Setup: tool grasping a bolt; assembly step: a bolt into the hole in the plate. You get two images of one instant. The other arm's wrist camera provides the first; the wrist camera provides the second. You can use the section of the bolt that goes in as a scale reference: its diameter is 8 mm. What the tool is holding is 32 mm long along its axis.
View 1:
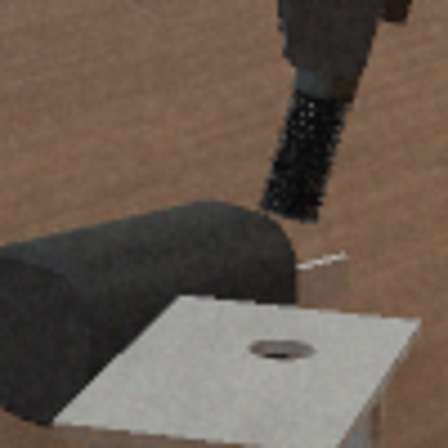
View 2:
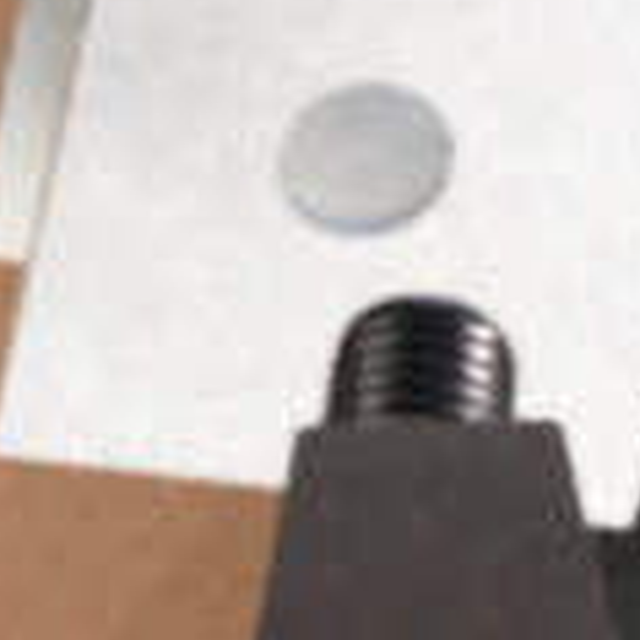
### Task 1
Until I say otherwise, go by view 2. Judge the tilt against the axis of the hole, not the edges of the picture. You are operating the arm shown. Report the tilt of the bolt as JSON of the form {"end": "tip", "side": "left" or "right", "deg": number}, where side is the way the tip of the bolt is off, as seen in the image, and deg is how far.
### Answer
{"end": "tip", "side": "right", "deg": 15}
